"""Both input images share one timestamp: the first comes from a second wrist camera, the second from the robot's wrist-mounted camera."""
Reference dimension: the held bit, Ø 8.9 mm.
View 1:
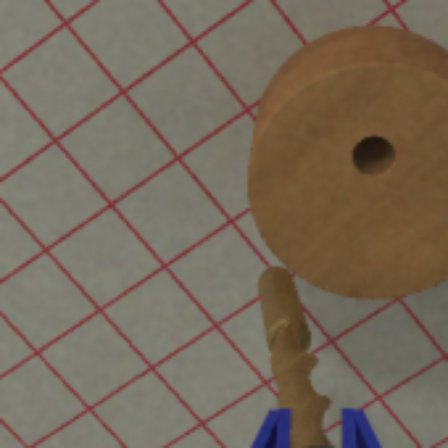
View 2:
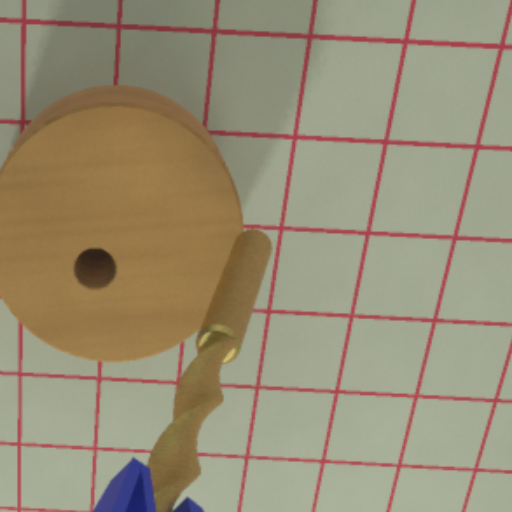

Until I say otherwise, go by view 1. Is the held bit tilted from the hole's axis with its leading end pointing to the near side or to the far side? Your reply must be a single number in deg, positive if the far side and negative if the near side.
16
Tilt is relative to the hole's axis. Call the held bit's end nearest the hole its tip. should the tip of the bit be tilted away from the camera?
no
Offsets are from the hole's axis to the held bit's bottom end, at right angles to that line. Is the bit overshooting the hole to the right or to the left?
left
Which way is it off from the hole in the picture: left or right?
Left
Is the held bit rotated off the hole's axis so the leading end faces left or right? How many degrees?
Left, 6°
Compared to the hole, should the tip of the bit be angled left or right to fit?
Right.
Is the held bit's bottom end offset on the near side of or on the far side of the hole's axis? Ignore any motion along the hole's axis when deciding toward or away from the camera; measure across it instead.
Far side
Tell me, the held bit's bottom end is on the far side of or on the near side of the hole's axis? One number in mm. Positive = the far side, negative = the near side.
29
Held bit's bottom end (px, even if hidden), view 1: x=275, y=283
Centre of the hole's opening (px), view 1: x=374, y=156
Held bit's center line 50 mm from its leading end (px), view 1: x=290, y=344
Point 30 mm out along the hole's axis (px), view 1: x=381, y=211
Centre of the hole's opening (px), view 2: x=95, y=268
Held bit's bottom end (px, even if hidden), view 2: x=253, y=246
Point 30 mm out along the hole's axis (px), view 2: x=91, y=309
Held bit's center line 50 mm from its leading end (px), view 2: x=215, y=352
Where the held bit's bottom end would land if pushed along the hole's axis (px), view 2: x=249, y=236
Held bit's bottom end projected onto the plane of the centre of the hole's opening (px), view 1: x=276, y=266
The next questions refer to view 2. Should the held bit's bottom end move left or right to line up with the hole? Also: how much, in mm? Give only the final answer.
Left, 38 mm
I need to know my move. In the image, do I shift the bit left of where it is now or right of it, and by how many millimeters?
Left of it, 38 mm
